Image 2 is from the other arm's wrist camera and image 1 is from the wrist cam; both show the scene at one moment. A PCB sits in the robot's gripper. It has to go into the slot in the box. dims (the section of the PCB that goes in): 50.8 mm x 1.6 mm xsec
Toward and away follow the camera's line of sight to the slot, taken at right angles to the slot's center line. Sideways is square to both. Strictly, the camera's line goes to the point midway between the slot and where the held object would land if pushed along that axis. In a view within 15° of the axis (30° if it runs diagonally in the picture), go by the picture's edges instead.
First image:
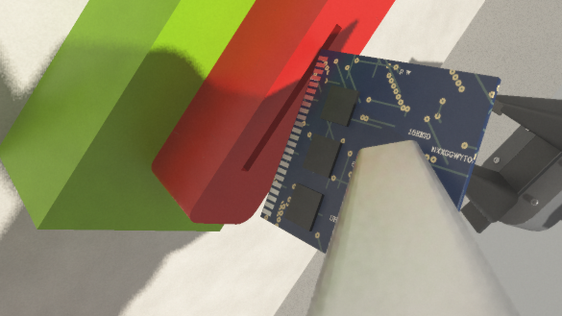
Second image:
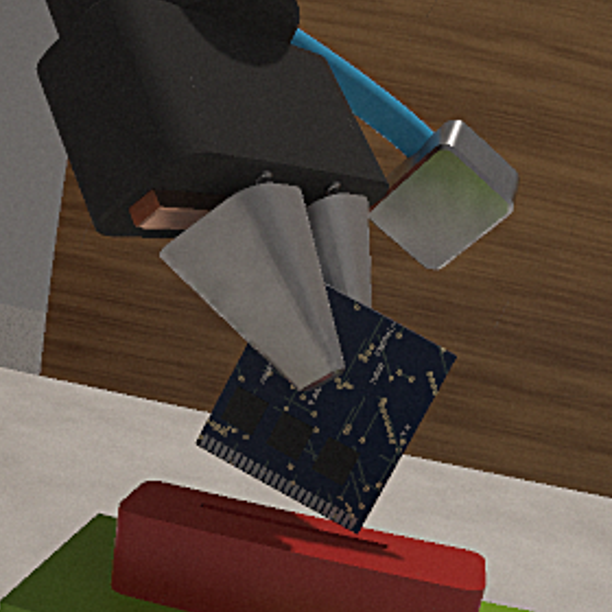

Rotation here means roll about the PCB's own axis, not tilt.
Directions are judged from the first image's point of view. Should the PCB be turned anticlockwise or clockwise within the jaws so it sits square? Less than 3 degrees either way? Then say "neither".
clockwise

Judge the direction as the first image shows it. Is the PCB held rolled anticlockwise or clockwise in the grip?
anticlockwise

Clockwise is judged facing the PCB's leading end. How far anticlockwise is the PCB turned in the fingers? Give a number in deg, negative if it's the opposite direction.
-22
